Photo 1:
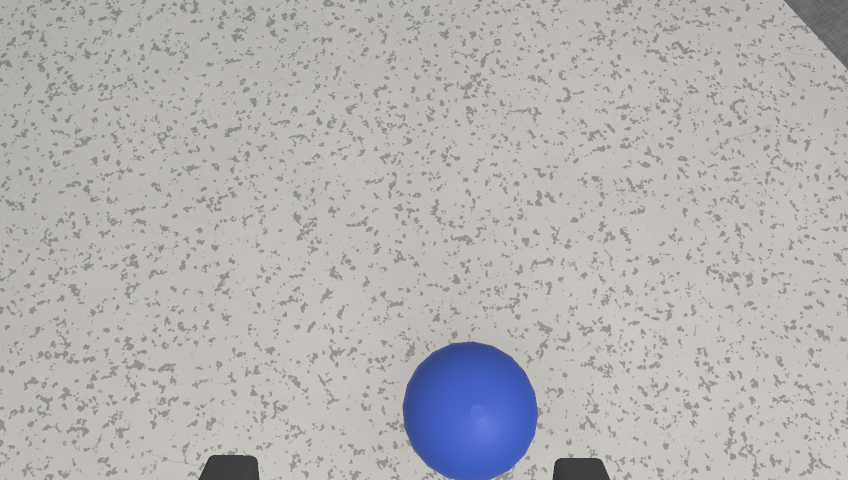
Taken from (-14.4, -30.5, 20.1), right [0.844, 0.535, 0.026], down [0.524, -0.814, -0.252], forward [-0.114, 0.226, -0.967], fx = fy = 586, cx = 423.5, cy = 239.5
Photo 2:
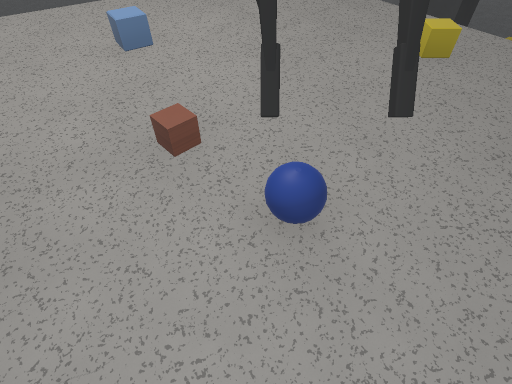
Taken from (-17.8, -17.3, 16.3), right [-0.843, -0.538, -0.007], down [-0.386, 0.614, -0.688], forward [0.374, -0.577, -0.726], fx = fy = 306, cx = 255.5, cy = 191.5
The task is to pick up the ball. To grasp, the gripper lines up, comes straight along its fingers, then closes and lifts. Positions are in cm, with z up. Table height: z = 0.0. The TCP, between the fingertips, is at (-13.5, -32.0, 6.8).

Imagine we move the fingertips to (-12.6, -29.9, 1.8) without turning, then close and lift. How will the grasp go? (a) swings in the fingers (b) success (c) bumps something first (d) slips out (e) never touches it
b

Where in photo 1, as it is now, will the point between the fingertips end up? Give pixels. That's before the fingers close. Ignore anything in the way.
(471, 406)

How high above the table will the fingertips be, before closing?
1.8 cm

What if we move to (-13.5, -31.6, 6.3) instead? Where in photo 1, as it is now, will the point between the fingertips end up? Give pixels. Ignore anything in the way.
(417, 455)

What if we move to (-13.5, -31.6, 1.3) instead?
(415, 440)
